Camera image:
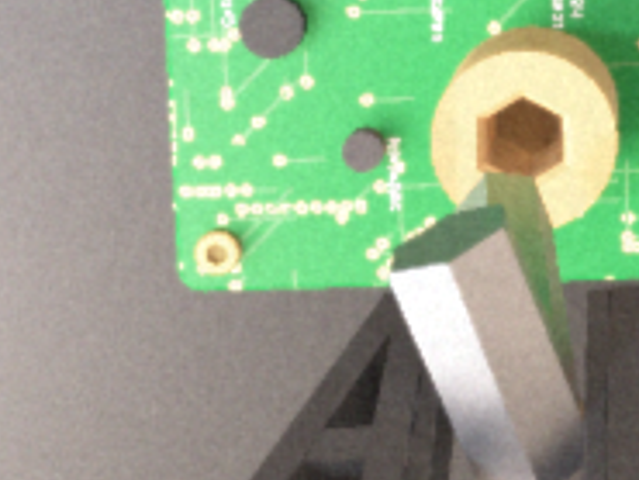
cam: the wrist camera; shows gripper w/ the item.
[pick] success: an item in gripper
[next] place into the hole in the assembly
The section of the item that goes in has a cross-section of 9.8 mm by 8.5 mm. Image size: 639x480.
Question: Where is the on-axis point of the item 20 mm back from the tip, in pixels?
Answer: (508, 295)
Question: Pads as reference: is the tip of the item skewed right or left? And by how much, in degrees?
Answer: 7 deg left
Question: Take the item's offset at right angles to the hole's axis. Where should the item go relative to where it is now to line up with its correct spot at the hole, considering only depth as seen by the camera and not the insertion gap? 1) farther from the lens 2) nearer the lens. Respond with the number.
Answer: 2
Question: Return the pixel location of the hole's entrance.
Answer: (523, 142)
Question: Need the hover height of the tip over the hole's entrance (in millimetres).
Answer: 15.0
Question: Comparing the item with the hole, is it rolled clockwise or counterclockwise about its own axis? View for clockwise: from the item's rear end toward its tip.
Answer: Counterclockwise
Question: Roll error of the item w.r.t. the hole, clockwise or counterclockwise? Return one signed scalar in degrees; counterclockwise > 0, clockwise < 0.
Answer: 20
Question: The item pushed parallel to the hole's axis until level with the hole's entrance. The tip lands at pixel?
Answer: (516, 165)
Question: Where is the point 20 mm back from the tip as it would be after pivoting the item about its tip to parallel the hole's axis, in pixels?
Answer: (480, 294)
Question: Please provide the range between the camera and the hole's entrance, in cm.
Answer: 15.6 cm
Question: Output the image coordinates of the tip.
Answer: (503, 212)
